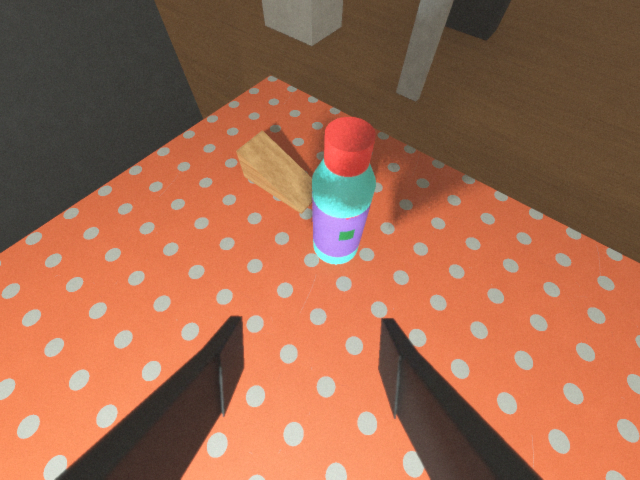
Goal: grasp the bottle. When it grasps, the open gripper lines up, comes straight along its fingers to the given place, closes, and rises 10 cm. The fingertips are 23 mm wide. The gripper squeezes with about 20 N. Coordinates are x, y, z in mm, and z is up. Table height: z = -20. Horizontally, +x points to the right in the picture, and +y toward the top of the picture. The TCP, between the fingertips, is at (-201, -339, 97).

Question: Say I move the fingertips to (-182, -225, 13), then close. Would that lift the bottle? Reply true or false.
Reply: true
